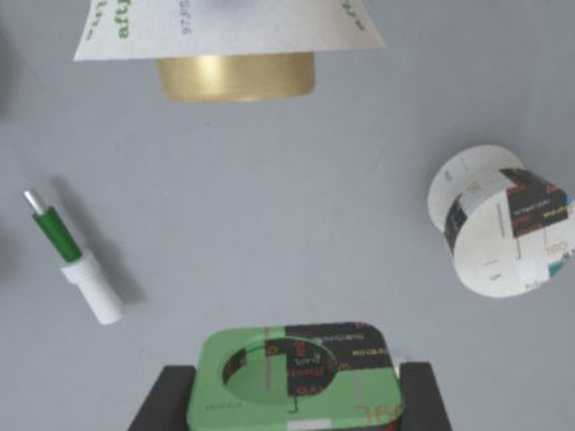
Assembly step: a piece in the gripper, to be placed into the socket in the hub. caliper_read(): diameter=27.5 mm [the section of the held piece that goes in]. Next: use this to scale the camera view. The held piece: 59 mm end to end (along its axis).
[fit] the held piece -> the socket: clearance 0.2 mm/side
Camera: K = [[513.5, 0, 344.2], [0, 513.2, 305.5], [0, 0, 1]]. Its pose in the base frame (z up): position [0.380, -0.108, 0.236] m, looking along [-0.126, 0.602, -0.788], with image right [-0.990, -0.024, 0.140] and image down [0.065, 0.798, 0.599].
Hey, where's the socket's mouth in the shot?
(279, 364)
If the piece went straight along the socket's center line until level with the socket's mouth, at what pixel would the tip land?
(265, 366)
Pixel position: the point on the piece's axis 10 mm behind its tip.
(234, 33)
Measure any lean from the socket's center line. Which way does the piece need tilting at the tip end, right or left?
Left
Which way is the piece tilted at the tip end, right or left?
Right
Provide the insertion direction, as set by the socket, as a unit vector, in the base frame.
[0.00, 0.99, 0.13]
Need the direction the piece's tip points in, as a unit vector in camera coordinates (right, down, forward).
[0.04, 0.89, 0.45]
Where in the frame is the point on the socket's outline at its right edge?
(336, 359)
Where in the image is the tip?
(241, 94)
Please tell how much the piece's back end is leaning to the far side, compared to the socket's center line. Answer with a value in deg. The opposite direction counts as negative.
3
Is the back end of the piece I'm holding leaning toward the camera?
No.
